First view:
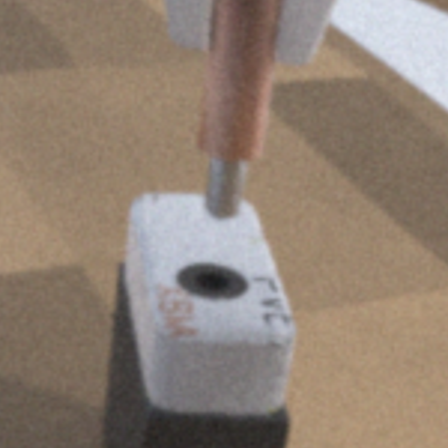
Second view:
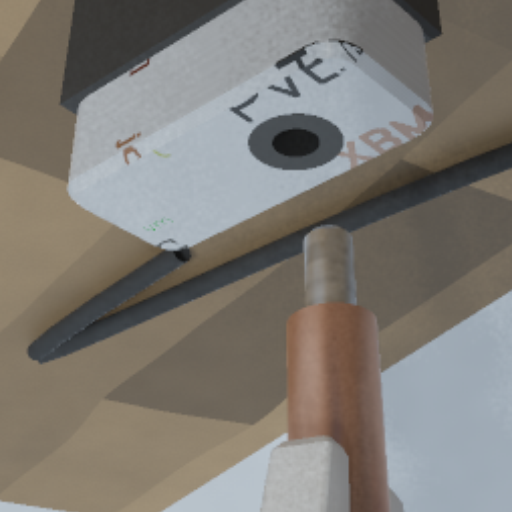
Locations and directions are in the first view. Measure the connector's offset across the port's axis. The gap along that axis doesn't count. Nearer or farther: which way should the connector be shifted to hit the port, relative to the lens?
Farther
